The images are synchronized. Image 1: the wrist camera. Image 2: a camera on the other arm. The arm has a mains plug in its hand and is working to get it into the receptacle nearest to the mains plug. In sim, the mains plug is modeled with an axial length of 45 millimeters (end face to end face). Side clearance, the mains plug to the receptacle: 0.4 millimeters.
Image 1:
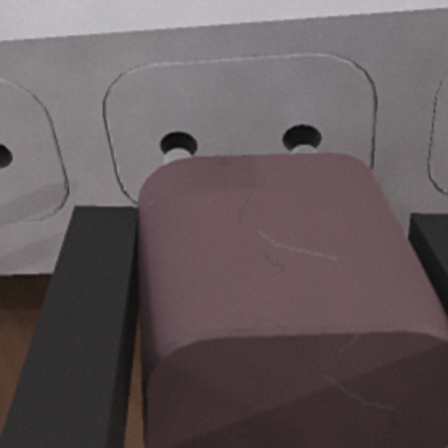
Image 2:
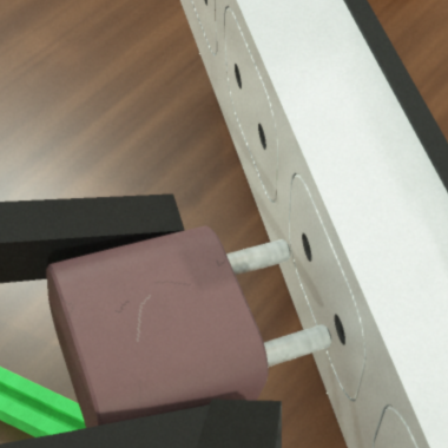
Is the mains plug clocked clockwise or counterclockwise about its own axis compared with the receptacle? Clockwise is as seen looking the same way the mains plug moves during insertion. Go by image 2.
Clockwise

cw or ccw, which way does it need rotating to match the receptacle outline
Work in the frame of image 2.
ccw

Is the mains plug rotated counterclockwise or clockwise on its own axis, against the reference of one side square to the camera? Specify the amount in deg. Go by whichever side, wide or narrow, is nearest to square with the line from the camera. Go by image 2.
Counterclockwise, 21.9°

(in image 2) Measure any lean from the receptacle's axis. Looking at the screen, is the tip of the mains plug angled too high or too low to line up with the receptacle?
Too high

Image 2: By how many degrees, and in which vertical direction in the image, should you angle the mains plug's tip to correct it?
1.5° down

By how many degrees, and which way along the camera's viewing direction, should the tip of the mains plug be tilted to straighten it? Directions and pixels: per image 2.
10.9° toward the camera

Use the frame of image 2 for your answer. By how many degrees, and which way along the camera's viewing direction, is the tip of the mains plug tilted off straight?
10.9° away from the camera

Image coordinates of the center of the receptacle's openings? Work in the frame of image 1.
(239, 142)

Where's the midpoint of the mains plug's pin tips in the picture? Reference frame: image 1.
(240, 157)

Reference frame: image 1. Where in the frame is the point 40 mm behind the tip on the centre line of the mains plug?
(293, 374)

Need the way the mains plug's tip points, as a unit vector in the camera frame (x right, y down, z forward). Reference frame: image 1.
[-0.02, -0.45, 0.89]

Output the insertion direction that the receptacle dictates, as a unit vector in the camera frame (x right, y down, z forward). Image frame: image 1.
[0.07, -0.59, 0.80]

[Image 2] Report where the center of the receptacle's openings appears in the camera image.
(322, 287)

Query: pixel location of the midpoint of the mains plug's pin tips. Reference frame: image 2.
(306, 291)

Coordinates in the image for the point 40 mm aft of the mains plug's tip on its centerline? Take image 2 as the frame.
(99, 352)

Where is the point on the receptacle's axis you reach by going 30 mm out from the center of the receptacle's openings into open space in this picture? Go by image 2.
(168, 327)

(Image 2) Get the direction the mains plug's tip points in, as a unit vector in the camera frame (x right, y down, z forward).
[0.90, -0.24, 0.37]

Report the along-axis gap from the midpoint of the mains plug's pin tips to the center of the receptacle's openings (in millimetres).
3.3 mm

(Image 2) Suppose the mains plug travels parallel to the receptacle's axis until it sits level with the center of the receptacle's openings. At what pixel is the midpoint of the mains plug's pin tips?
(322, 287)

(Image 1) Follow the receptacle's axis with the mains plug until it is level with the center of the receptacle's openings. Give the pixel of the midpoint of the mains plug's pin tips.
(239, 142)

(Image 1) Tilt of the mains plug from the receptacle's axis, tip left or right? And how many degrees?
Left, 6.3°
